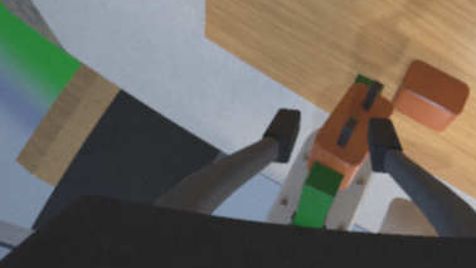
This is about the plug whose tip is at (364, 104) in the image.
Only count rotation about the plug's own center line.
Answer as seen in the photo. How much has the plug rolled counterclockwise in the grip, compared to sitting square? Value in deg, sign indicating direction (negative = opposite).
-8

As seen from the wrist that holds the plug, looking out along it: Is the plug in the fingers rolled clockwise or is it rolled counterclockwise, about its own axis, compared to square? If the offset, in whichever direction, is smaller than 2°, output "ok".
Counterclockwise
